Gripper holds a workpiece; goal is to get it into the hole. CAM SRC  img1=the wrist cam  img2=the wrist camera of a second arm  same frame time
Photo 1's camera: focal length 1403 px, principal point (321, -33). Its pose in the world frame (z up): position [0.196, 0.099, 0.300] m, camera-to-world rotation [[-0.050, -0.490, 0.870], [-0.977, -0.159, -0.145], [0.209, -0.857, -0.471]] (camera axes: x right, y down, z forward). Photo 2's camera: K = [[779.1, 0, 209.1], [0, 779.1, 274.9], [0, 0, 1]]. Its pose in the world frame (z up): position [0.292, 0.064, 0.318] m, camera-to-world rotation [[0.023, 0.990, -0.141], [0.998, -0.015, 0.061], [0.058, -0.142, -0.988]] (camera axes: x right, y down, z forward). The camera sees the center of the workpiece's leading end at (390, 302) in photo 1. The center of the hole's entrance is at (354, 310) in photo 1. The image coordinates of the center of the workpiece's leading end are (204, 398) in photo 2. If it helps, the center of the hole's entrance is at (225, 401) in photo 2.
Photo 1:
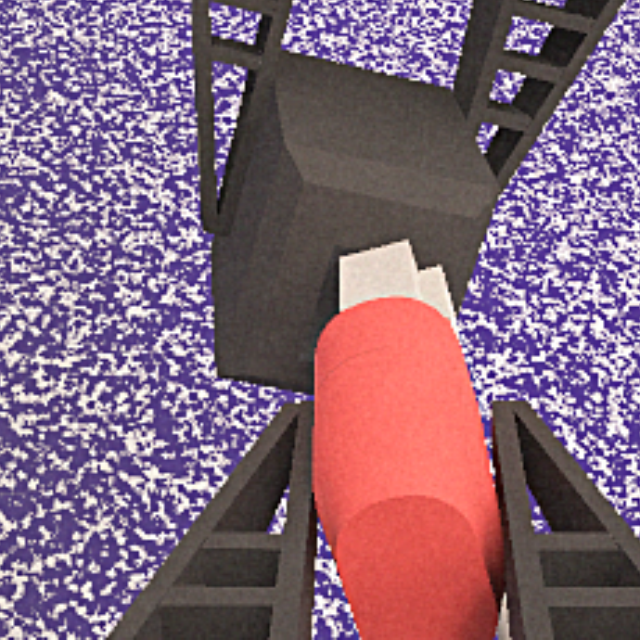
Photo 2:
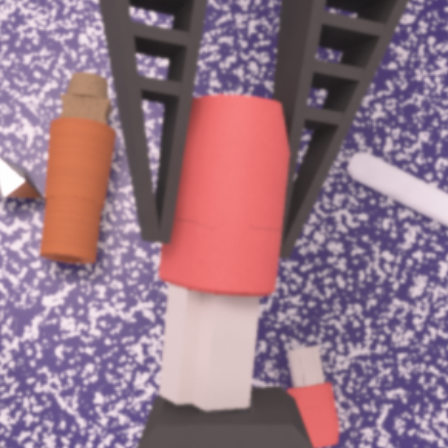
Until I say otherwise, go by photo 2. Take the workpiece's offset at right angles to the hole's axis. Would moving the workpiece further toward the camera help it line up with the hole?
No

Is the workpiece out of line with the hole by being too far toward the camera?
Yes

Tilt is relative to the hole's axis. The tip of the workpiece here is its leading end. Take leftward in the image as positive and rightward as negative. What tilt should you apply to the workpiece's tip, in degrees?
-6°

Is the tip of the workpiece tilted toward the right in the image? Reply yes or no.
no

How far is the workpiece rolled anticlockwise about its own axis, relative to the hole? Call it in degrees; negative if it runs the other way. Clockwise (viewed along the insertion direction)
32
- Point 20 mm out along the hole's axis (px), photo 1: (383, 440)
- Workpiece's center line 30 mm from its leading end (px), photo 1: (409, 502)
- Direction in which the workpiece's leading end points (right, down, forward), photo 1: [0.00, -0.25, 0.97]
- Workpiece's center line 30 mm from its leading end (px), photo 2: (225, 172)
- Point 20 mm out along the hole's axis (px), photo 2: (224, 254)
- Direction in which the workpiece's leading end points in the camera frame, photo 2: [-0.09, 0.99, 0.10]
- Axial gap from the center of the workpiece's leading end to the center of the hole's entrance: 0.9 mm
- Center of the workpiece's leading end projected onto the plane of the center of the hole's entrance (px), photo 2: (204, 405)
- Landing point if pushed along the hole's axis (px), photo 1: (388, 297)
